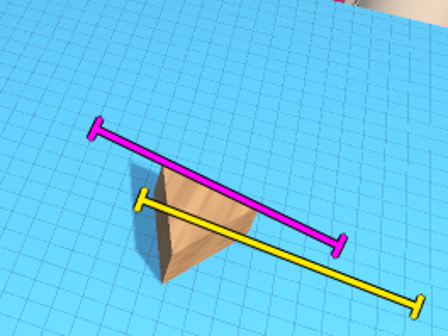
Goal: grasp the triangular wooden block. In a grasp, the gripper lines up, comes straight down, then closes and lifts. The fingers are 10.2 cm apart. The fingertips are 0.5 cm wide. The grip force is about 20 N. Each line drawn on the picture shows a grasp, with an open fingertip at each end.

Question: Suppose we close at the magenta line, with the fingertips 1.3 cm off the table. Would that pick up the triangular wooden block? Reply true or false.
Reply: false
